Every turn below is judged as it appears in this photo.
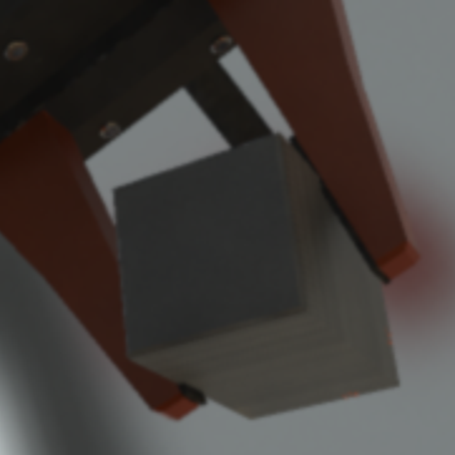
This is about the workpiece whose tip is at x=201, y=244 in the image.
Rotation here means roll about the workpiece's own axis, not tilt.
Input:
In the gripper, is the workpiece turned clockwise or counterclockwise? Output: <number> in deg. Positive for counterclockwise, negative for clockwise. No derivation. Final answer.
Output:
-20
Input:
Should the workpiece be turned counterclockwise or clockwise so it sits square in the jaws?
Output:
Counterclockwise
